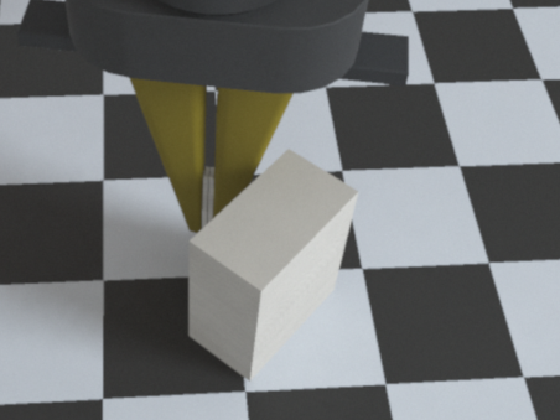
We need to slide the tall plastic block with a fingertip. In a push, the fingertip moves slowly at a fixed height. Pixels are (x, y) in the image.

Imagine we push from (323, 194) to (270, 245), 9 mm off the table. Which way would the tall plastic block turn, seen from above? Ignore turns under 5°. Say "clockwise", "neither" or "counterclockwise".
counterclockwise
